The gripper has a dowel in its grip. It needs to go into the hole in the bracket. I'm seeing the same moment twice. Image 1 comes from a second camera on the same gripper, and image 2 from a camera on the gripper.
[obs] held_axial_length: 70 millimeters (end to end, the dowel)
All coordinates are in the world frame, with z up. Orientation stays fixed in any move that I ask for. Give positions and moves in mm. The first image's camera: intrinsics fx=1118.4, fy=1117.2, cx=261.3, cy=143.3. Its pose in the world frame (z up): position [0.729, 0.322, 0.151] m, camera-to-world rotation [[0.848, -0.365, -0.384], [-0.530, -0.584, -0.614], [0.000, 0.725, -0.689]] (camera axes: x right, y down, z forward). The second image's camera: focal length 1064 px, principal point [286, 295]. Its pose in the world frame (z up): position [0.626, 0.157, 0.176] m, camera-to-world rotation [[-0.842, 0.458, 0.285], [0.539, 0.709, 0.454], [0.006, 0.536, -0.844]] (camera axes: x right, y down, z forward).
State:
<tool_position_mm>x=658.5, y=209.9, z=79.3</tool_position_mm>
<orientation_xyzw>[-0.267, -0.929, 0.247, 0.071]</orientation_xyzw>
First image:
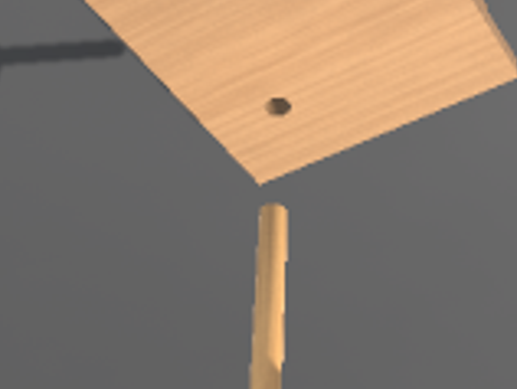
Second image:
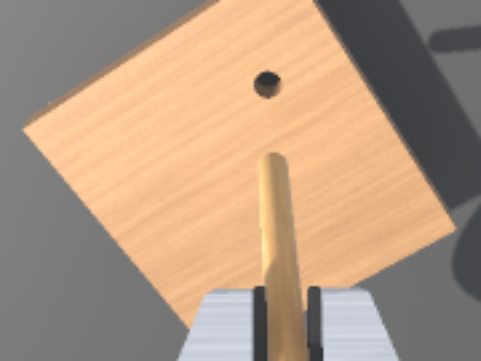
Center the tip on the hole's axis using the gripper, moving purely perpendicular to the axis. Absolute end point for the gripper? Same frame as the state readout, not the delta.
x=658.1, y=207.6, z=79.3
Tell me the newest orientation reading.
[-0.267, -0.929, 0.247, 0.071]
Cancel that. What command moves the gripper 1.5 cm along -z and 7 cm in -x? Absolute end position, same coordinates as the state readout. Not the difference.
x=588.5, y=209.9, z=64.3
